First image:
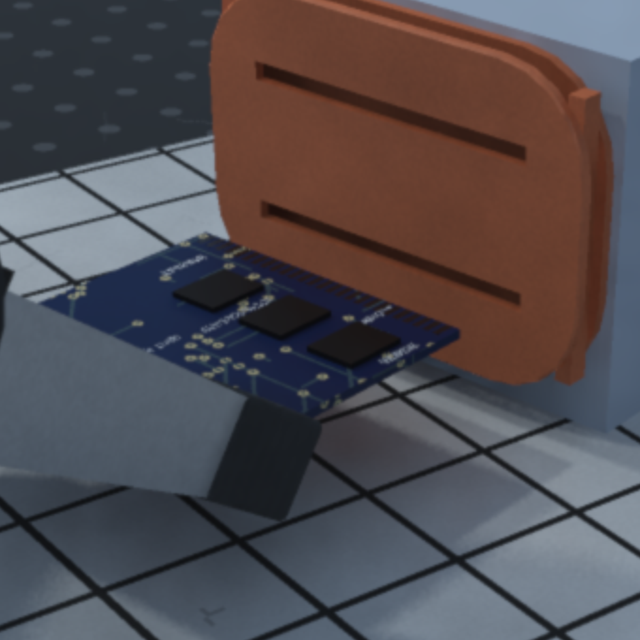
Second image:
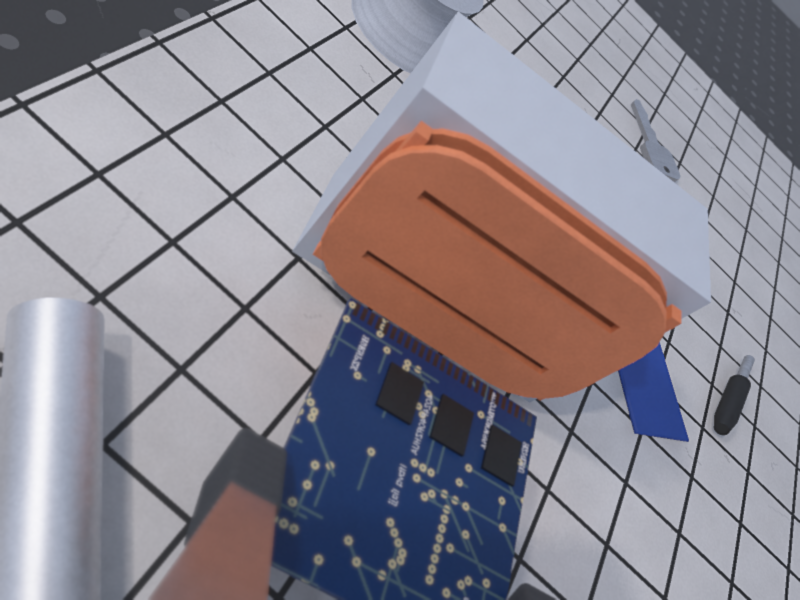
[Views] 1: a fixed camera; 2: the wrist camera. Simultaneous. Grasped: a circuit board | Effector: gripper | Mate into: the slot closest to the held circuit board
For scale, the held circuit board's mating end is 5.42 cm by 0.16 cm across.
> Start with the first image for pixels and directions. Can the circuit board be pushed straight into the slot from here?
Yes. It's lined up and straight, so guide it straight in.

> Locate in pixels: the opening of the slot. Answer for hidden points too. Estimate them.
(385, 253)

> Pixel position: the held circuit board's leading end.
(328, 282)

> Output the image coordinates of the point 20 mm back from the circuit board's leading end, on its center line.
(241, 324)

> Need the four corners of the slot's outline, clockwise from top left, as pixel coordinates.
(260, 199), (520, 293), (520, 312), (261, 217)

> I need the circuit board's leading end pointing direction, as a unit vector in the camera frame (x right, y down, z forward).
[0.59, -0.41, 0.70]

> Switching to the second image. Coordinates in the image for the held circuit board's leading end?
(446, 360)

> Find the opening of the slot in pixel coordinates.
(458, 315)

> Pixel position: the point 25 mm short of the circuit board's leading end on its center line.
(419, 451)

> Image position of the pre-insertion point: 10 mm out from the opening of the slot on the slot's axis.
(449, 345)

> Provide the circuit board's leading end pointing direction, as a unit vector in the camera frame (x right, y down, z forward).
[0.26, -0.71, 0.65]

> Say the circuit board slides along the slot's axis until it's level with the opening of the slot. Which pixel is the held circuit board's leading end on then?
(458, 316)

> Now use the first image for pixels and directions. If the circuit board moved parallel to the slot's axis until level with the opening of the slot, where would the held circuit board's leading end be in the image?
(386, 255)
